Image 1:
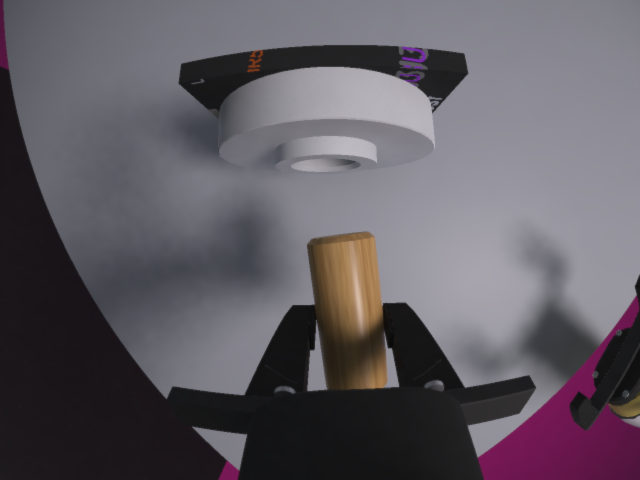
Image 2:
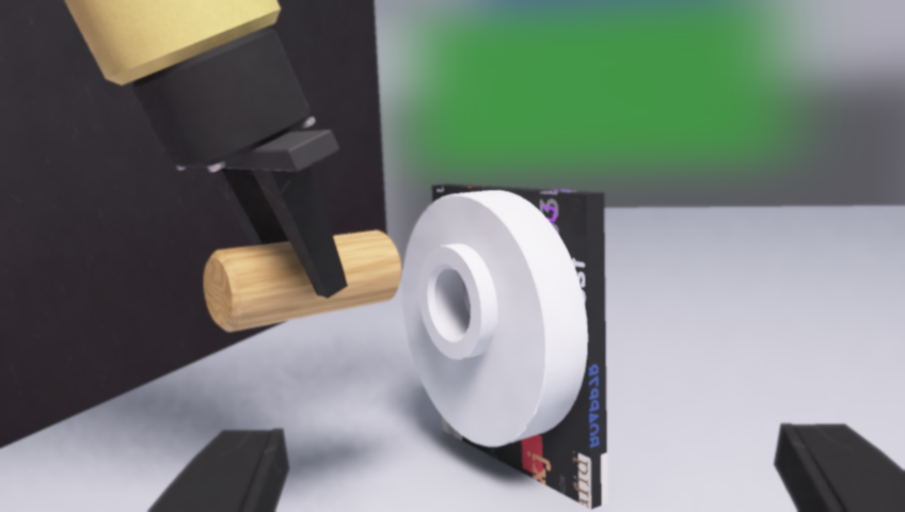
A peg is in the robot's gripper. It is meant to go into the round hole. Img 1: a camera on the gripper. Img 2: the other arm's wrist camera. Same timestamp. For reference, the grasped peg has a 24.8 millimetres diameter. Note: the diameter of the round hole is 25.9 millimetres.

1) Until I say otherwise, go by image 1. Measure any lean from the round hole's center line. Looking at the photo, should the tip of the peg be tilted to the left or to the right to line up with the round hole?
To the right.

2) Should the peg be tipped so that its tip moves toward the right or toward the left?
Its tip should move toward the right.

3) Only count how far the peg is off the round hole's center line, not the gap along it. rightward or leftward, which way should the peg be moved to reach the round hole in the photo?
leftward

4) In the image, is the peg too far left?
No

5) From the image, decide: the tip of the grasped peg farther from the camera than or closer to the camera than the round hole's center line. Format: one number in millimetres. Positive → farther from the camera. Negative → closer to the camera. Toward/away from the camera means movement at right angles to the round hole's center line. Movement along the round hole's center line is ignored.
-18.4

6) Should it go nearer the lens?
No
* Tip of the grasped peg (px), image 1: (340, 234)
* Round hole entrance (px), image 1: (326, 165)
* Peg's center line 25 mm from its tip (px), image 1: (348, 302)
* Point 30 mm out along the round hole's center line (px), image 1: (327, 236)
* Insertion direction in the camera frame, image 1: [-0.02, -1.00, -0.05]
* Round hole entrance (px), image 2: (448, 302)
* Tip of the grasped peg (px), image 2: (384, 265)
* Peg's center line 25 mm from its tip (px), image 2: (321, 275)
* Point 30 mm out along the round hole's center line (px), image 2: (377, 315)
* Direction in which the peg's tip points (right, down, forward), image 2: [0.77, -0.12, 0.62]
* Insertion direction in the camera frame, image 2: [0.84, -0.12, 0.54]
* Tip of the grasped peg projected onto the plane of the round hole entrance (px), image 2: (453, 256)
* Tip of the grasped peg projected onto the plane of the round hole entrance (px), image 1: (338, 156)
